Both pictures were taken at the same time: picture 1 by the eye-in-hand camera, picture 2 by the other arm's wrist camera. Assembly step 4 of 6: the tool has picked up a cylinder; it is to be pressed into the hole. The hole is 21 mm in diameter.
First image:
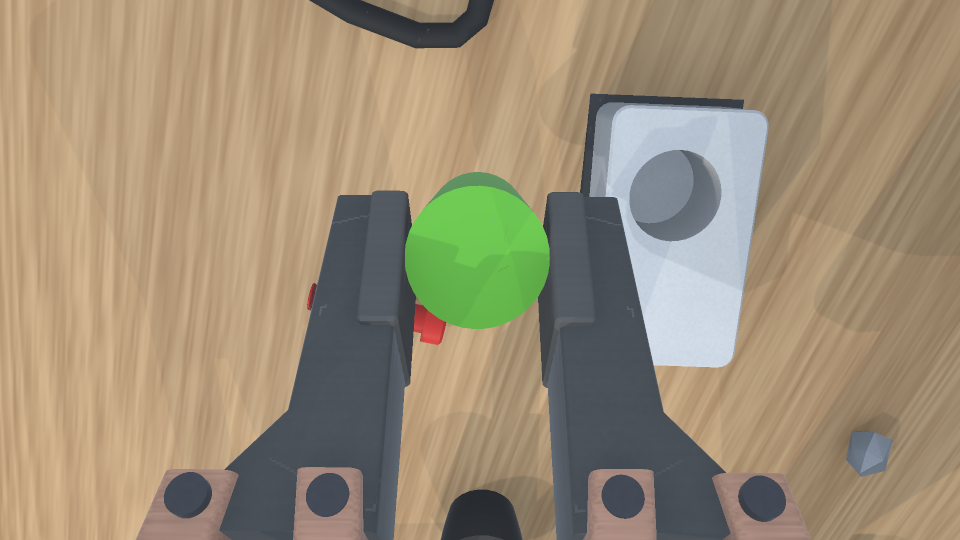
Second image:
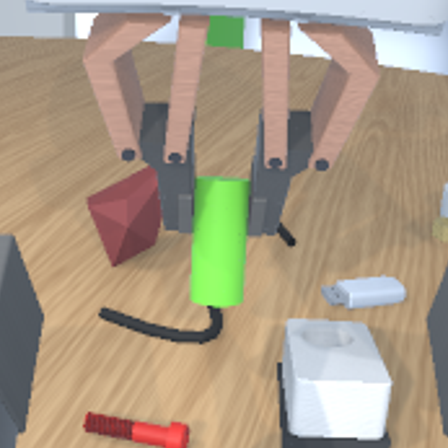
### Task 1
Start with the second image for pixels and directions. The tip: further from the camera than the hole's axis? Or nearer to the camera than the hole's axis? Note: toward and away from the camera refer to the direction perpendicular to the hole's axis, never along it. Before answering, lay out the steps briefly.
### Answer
The second image: tip at (216, 299), hole at (327, 336)
The first image: tip at (477, 221), hole at (675, 196)
Let g be the gap along the axis, d the offset away from the second image's camera, and s the offset to the right in the second image
s ≈ -44.3 mm
In the second image it looks 9.4 mm out along the axis: 0.93 g + 0.36 d + 0.03 s = 9.4
In the first image it looks 24.5 mm across the axis (down is positive): -0.92 d - 0.39 s = 24.5
Solving: g = 14.6 mm, d = -7.9 mm
Answer: nearer
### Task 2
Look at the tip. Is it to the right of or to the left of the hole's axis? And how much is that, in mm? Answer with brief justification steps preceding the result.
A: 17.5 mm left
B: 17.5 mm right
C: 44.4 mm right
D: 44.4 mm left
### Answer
Tip at (216, 299), hole at (327, 336)
Gap along the axis ≈ 14.6 mm
Pushed straight in, it lands at (214, 334)
Its miss has a component of 112.7 px to the left
Scale that way ≈ 2.54 px/mm
Offset = 112.7 / 2.54 = 44.4 mm
Answer: D
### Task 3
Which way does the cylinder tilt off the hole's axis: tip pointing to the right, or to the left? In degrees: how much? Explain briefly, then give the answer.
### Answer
Tip at (216, 299)
30 mm back along its center line: (220, 222)
If it were straight, that would be at (220, 223)
The difference has a component of 0.7 px to the left
At about 2.68 px/mm, that's 0.7 / 2.68 = 0.3 mm
Its tail end leans asin(0.3 / 30) = 1° that way, so its tip points to the right
Answer: right, 1 degree
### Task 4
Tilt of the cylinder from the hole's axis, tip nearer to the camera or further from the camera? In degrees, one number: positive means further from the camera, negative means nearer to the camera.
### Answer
-5
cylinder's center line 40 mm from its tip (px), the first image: (477, 251)
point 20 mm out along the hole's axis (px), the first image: (703, 212)
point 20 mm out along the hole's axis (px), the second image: (332, 289)
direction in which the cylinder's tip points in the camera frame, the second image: [-0.06, 0.96, 0.26]
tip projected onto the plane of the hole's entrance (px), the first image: (477, 208)
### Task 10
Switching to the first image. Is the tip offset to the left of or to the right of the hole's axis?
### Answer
left
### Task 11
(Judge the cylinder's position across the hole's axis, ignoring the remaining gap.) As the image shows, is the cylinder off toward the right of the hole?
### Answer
No
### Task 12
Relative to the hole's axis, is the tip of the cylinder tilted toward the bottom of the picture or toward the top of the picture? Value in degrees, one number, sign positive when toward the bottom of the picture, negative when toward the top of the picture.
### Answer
5
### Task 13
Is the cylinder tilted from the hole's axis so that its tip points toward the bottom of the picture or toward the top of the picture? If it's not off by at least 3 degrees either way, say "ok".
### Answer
down
